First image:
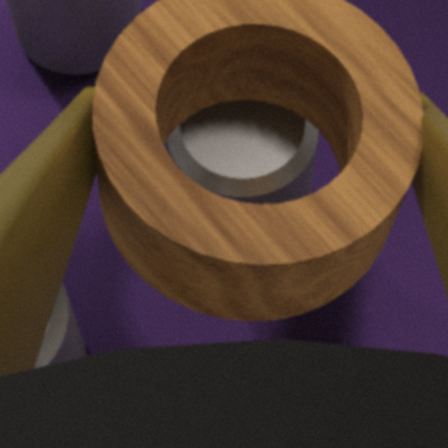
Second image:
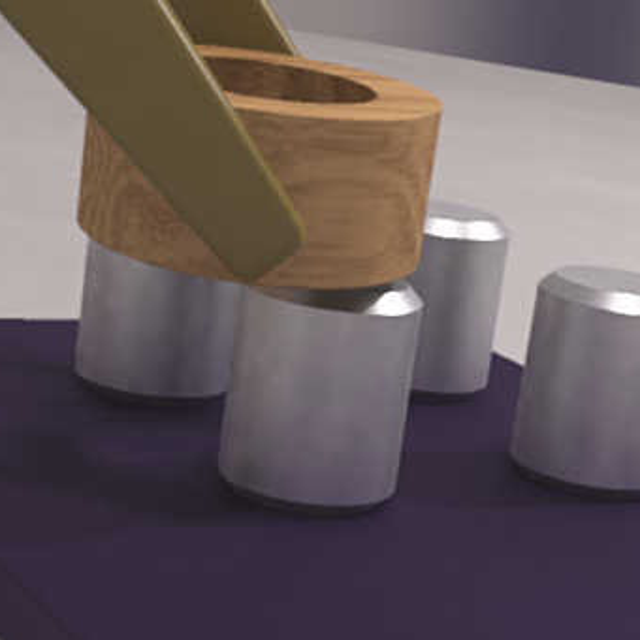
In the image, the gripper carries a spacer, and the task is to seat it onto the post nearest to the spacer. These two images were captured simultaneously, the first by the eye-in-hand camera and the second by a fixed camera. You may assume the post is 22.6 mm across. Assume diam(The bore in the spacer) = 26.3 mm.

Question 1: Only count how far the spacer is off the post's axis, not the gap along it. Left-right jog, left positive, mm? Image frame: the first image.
1 mm
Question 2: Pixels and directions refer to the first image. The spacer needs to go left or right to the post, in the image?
Left
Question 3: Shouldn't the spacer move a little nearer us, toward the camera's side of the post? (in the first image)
No
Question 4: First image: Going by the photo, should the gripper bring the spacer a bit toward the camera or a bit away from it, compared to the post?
A bit away from the camera, 11 mm.
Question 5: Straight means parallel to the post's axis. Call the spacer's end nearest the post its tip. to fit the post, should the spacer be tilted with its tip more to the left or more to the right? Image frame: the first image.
right
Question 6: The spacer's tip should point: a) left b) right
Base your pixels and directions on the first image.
b
